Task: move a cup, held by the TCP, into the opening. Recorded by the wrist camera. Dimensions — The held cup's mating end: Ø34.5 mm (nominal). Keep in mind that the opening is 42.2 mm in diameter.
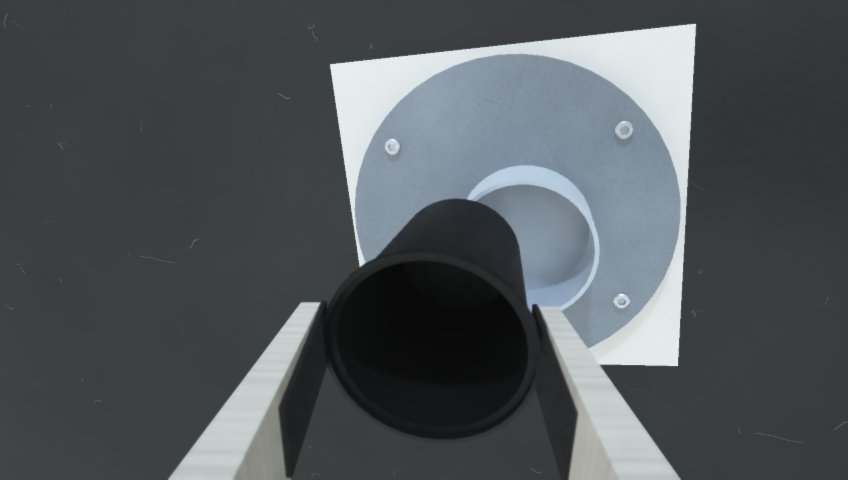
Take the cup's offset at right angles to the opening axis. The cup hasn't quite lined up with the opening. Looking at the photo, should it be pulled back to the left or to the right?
It should be pulled back to the right.

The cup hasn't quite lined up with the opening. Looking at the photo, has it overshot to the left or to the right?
It has overshot to the left.

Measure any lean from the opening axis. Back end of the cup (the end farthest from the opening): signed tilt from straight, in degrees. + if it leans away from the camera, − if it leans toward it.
3°

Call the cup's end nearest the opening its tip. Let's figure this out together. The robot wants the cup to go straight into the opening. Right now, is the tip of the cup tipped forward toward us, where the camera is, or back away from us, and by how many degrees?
Forward toward us, 3 degrees.

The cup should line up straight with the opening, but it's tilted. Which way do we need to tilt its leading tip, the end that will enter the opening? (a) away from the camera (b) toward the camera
a

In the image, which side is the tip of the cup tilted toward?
Left

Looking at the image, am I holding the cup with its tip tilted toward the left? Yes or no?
Yes

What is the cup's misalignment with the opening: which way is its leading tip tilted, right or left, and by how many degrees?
Left, 2 degrees
